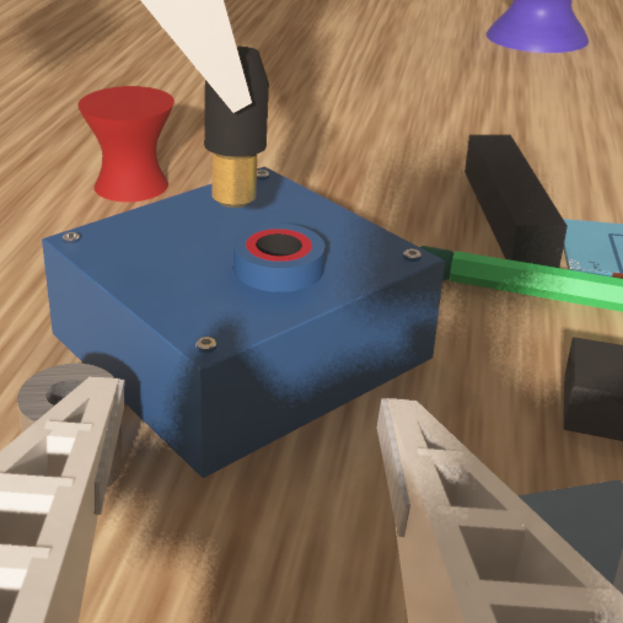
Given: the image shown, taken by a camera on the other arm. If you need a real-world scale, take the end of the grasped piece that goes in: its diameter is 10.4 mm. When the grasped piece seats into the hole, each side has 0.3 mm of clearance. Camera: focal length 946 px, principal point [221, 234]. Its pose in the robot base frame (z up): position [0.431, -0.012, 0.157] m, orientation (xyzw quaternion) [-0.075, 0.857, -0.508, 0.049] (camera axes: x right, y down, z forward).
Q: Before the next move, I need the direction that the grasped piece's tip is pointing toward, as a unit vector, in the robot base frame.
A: [0.01, 0.07, -1.00]
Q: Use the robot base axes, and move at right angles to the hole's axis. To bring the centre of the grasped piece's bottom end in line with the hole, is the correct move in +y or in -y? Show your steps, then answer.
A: Move right ≈ 10.7 mm, along [-0.99, -0.14, 0.00]
Move away from the camera ≈ -6.5 mm, along [0.14, -0.99, 0.00]
y: 10.7 × -0.14 + -6.5 × -0.99 = 4.9 mm
Answer: +y
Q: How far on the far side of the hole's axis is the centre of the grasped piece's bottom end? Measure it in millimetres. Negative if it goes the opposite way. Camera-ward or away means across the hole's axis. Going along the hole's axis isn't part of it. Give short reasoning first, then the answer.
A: Tip at [233, 201], hole at [278, 244]
Gap along the axis ≈ 7.9 mm
Pushed straight in, it lands at [233, 231]
Its miss has a component of 13.1 px away from the camera
Scale that way ≈ 2.03 px/mm
Offset = 13.1 / 2.03 = 6.5 mm
Answer: 6.5
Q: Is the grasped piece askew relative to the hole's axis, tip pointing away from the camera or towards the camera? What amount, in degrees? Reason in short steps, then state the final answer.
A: If it were straight, the grasped piece would be seen about 63° from end-on
It's seen about 67° from end-on
Its tail end leans 67 - 63 = 4° away from the camera, so its tip points towards the camera
Answer: 4° towards
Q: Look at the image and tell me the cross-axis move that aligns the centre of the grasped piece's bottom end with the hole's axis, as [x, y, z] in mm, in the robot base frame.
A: [-11.5, 4.9, 0.0]
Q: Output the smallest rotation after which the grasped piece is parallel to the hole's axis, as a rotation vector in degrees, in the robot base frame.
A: [-4, 1, 0]
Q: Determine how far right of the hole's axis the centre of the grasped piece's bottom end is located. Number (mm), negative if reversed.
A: -10.7
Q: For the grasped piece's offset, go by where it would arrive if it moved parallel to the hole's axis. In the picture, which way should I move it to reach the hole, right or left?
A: right
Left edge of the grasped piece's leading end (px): [218, 201]
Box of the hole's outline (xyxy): [255, 233, 302, 256]
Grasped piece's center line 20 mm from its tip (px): [235, 120]
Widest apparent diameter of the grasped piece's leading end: 31 px
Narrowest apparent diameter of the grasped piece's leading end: 12 px
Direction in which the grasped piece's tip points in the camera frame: [-0.02, 0.91, 0.42]
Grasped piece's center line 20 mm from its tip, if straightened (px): [233, 122]
